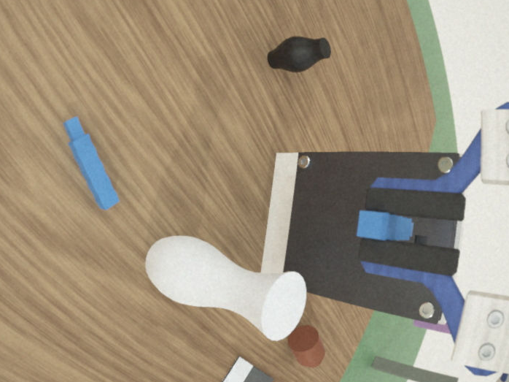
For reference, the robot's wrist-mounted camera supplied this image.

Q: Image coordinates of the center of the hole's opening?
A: x=420, y=242
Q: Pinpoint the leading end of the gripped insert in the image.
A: x=406, y=229
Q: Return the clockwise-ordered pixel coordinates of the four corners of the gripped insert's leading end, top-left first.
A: x=401, y=221, x=413, y=222, x=412, y=236, x=399, y=234
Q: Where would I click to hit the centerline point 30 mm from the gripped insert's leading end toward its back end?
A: x=377, y=225
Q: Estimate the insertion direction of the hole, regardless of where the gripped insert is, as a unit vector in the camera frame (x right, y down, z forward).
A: [0.68, 0.12, 0.73]
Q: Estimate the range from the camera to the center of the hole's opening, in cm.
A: 14.1 cm
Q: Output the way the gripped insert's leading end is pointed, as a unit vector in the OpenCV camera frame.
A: [0.68, 0.12, 0.73]
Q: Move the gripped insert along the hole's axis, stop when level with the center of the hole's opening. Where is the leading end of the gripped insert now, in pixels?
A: x=421, y=230
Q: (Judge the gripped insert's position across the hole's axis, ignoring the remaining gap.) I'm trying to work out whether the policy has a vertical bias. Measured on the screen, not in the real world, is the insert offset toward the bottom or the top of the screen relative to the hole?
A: Top
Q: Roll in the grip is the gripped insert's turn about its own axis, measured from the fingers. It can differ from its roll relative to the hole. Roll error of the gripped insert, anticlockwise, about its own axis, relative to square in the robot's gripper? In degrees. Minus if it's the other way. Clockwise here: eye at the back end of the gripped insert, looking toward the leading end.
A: 0
